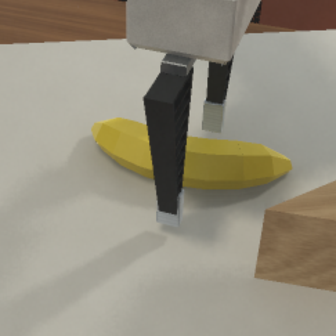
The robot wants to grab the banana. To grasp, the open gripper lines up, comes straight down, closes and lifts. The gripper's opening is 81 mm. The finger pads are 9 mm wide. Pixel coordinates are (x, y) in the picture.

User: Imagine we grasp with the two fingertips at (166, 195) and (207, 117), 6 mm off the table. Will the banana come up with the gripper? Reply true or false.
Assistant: true
